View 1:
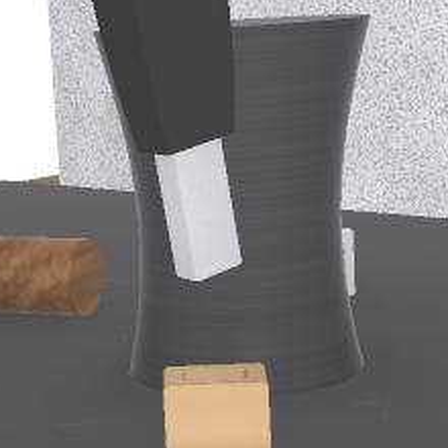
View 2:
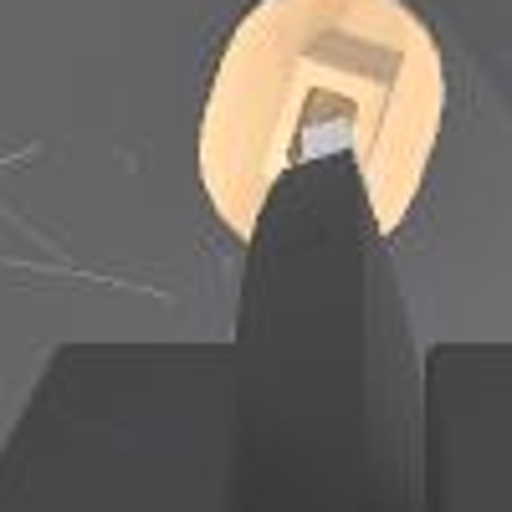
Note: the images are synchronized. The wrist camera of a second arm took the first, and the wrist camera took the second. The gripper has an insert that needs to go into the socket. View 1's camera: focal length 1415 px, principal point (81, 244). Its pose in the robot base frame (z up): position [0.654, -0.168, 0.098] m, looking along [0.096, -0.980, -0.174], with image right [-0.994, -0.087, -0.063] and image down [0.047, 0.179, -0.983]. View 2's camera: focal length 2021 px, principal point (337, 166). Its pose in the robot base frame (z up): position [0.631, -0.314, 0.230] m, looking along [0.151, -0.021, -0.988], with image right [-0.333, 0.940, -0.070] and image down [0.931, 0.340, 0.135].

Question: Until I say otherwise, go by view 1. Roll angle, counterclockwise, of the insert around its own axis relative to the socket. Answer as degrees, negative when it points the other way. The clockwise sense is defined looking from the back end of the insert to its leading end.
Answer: 37

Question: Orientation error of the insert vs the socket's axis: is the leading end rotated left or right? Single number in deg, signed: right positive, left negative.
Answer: 7

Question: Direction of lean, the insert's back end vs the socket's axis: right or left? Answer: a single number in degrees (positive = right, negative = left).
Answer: -7

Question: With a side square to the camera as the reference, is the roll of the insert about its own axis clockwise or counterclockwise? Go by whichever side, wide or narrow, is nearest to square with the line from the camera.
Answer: counterclockwise

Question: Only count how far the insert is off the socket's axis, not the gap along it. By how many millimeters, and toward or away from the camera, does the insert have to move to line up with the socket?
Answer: 2.2 mm away from the camera.

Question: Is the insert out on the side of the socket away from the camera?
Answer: No

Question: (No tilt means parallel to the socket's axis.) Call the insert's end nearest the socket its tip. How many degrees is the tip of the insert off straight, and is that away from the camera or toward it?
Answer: 7°, away from the camera
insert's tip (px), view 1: (209, 270)
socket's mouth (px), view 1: (214, 374)
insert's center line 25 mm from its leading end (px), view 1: (168, 40)
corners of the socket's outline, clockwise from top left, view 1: (181, 369), (246, 367), (248, 378), (181, 381)
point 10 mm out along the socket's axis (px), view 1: (210, 285)
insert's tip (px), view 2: (336, 158)
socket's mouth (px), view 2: (322, 131)
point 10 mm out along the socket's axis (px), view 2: (313, 146)
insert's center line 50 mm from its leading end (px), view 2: (335, 403)
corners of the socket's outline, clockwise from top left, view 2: (309, 83), (361, 101), (335, 179), (283, 162)
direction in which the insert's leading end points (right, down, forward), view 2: [0.00, -0.28, 0.96]
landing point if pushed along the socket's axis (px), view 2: (346, 140)
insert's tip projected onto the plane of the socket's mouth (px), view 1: (214, 379)
